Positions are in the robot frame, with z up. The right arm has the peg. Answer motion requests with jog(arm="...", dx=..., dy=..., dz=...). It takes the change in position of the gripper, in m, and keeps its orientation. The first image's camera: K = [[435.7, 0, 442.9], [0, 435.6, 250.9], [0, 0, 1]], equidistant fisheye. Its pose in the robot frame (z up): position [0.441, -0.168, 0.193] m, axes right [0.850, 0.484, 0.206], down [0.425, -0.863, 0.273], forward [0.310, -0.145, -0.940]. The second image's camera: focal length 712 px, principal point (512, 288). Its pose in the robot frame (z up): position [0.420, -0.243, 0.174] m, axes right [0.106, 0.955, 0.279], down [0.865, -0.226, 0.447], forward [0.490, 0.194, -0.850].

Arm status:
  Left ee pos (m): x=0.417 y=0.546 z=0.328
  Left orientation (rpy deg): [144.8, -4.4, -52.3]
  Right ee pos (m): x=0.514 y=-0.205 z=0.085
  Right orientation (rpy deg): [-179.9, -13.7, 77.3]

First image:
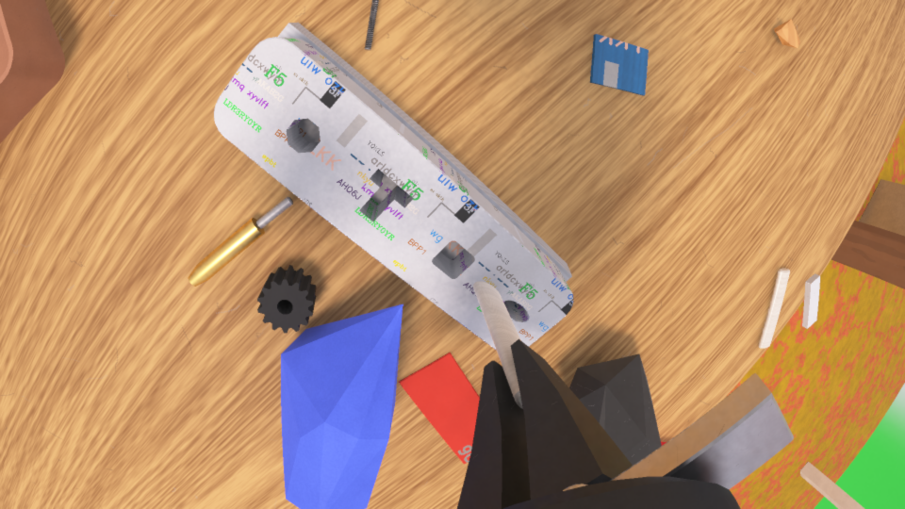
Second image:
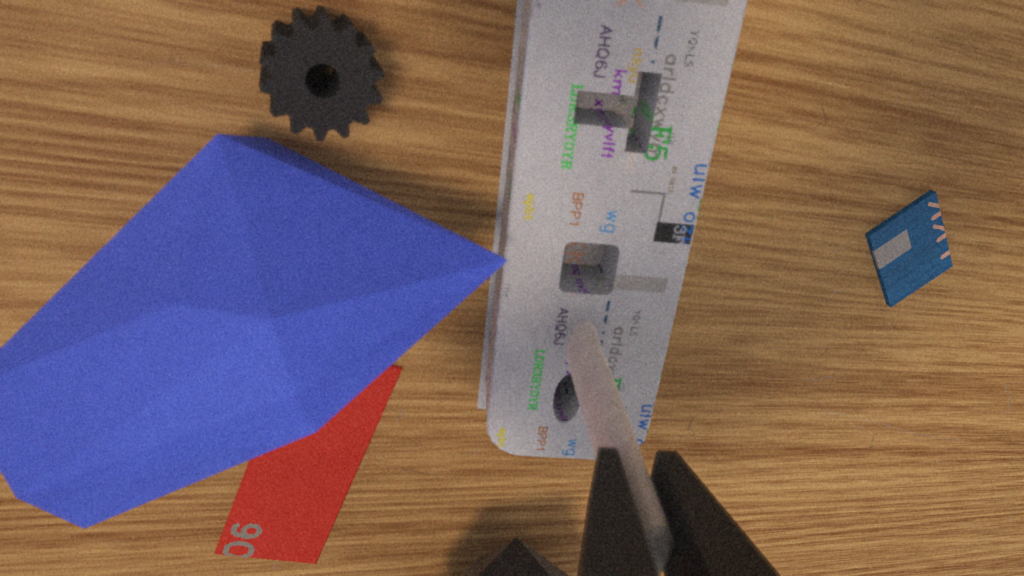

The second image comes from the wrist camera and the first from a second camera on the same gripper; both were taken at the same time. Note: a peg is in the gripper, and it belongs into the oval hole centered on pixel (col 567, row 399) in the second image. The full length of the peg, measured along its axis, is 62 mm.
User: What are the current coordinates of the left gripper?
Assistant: x=0.417 y=0.546 z=0.328

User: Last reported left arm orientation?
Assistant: [144.8, -4.4, -52.3]

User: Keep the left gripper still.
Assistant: jog(arm="left", dx=0.000, dy=0.000, dz=0.000)
